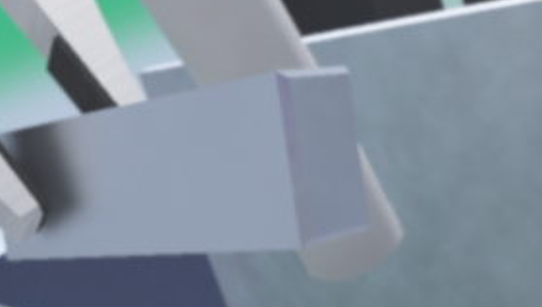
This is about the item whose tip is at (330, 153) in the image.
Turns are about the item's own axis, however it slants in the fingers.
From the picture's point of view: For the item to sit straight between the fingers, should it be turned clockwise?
No
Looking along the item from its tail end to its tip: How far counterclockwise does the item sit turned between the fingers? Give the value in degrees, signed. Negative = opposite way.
22
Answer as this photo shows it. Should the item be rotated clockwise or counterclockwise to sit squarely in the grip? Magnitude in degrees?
Counterclockwise, 22 degrees
